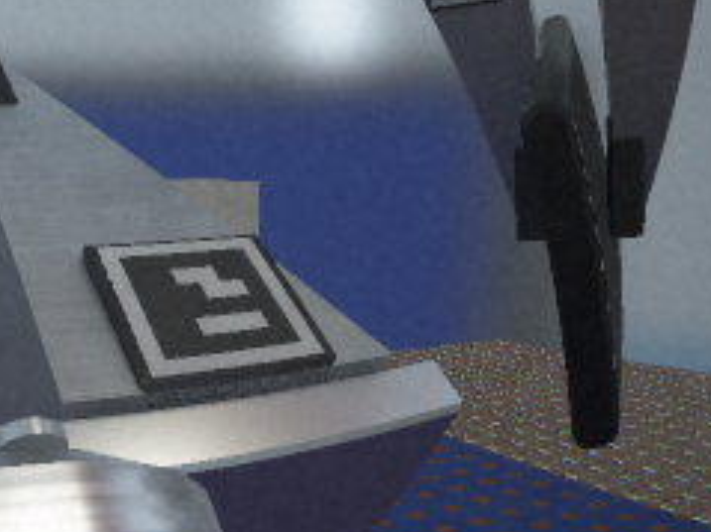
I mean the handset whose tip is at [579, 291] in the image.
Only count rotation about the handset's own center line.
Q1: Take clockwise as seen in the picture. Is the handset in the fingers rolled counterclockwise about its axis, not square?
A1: Yes
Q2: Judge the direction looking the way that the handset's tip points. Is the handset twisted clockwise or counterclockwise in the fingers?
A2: Clockwise
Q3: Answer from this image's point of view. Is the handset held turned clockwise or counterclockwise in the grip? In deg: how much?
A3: 12° counterclockwise
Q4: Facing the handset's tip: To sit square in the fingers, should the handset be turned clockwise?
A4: Yes
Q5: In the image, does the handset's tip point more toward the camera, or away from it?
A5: Toward
